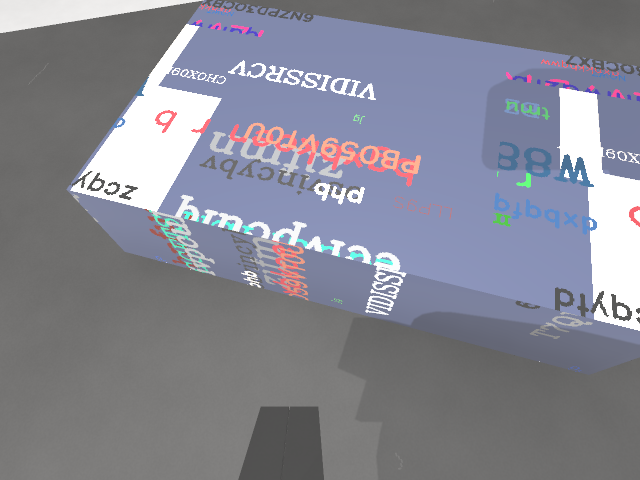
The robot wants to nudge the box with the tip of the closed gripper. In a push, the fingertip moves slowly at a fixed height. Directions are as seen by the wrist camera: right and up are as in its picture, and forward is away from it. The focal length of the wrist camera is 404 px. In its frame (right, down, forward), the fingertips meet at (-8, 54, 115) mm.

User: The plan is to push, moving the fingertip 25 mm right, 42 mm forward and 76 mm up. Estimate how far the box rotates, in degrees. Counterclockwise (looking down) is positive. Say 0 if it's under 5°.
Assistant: 0

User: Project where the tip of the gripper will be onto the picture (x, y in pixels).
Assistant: (363, 183)

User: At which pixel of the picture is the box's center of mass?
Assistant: (373, 162)

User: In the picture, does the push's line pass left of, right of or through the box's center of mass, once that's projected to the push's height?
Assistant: Through it

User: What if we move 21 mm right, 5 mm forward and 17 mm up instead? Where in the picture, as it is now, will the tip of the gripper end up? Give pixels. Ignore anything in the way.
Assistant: (362, 363)

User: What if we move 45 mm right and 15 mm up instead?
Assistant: (447, 376)

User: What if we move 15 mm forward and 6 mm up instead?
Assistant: (293, 388)

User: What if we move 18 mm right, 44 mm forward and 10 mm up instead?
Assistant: (344, 351)

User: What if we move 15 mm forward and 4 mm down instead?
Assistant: (293, 418)
